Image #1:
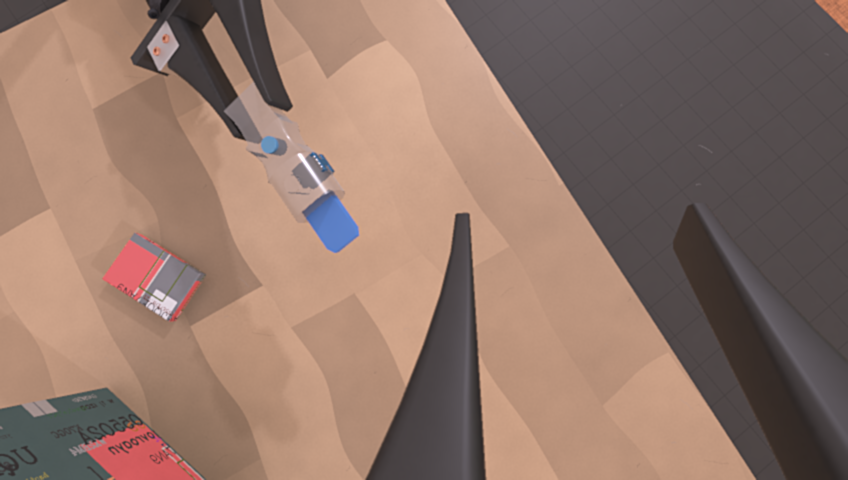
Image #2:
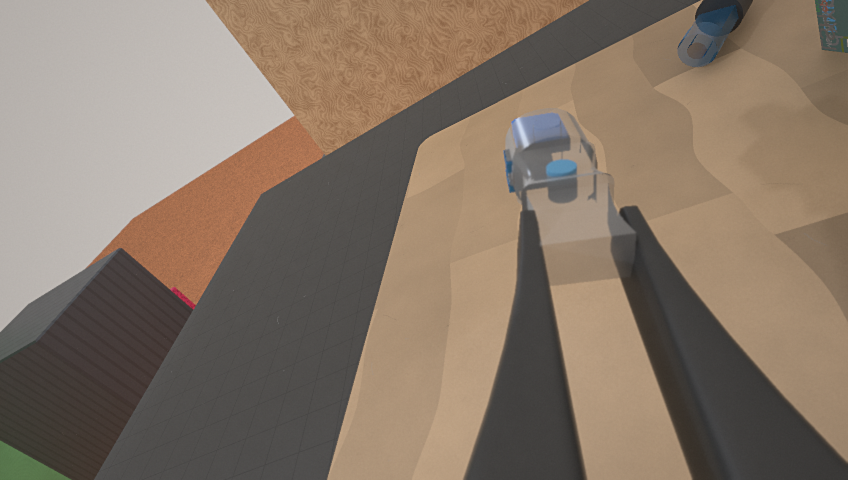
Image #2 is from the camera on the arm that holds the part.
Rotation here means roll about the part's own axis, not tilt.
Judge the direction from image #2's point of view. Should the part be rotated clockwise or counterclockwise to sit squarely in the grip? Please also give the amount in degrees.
Clockwise, 7.0°

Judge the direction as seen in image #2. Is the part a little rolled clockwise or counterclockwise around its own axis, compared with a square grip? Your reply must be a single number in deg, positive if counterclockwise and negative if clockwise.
7.0

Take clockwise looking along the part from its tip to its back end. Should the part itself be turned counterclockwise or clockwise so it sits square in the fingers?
Counterclockwise

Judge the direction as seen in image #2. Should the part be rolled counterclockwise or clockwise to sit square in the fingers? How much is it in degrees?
Clockwise, 7.0°
